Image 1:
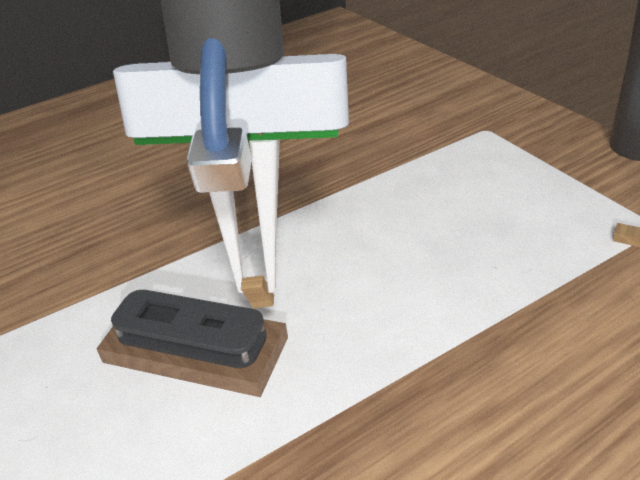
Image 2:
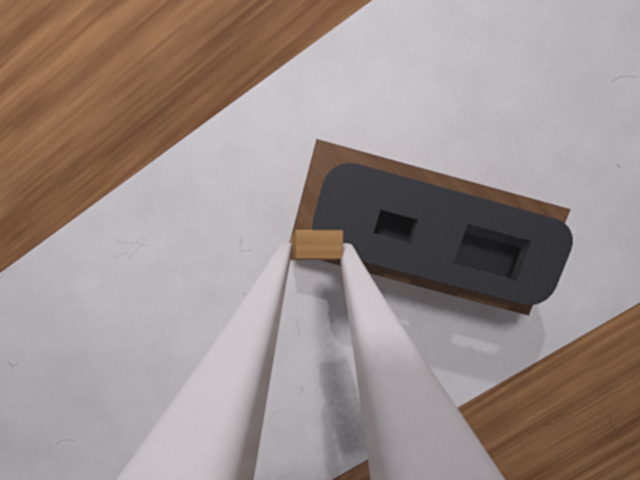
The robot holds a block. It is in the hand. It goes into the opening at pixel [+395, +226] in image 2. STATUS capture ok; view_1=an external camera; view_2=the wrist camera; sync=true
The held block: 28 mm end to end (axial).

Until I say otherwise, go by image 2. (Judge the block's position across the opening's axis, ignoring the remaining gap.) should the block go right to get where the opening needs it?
yes
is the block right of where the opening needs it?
no
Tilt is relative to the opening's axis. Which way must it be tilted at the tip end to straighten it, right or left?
right
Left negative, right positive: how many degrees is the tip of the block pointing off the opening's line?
-9°
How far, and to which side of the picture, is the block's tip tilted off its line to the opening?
9° to the left
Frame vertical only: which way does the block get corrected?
Toward the top
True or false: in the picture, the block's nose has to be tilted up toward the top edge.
True
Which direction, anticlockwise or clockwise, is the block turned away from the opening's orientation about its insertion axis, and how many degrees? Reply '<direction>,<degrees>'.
anticlockwise,14
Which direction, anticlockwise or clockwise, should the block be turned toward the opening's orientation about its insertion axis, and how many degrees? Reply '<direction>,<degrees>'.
clockwise,14
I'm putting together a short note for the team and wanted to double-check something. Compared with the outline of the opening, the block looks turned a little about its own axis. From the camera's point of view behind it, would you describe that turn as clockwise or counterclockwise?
Counterclockwise
